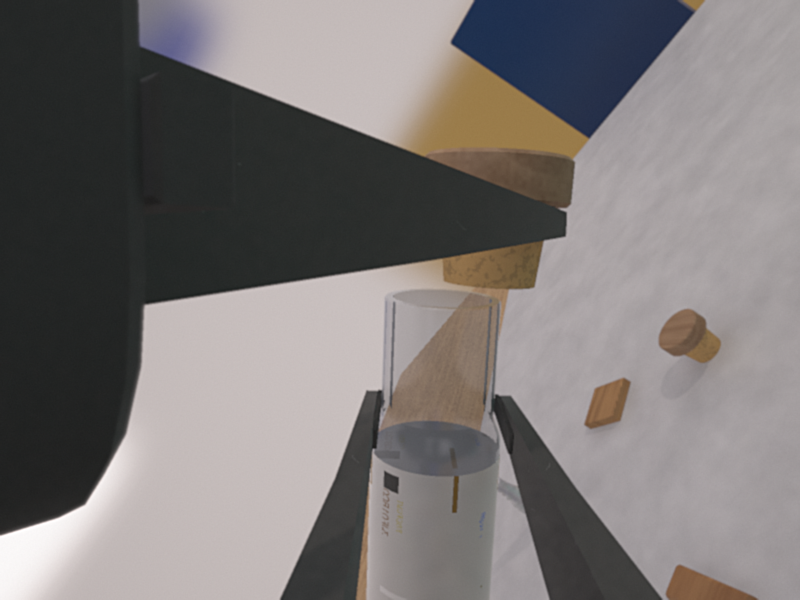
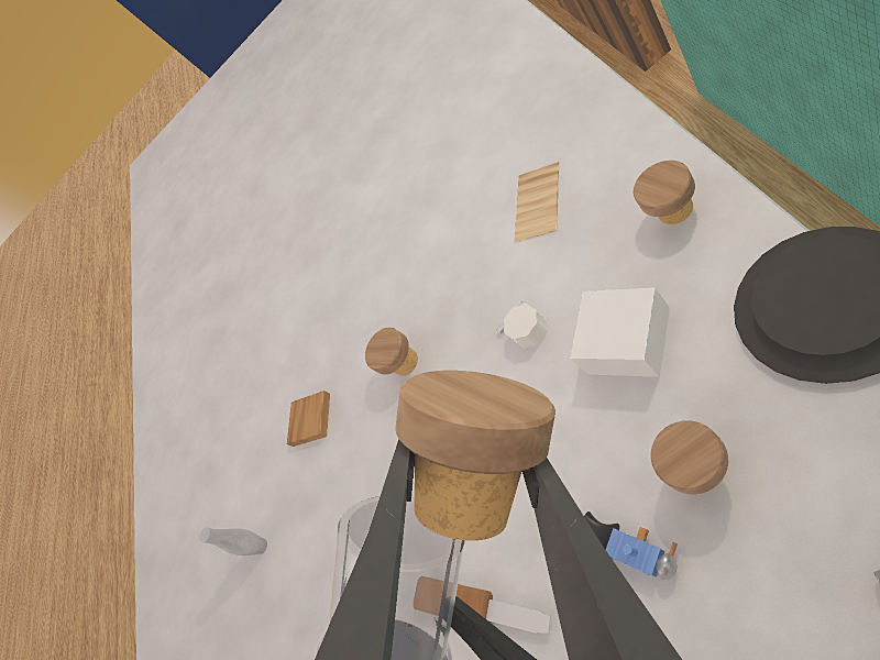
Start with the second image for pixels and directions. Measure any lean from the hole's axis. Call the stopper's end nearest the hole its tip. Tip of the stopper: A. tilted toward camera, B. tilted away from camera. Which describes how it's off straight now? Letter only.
A

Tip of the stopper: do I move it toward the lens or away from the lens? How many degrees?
Away from the lens, 2°

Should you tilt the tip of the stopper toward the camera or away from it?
away

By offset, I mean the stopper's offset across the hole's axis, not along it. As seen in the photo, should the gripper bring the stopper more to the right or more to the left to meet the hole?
It should bring it more to the left.

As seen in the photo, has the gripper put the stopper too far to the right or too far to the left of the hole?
It has put it too far to the right.

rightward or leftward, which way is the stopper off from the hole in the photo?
rightward

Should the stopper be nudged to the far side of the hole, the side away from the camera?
No

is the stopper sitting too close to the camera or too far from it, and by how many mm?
too far from the camera, 1.8 mm

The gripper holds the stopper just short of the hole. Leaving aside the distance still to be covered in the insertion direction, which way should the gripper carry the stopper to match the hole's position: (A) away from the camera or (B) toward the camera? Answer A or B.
B
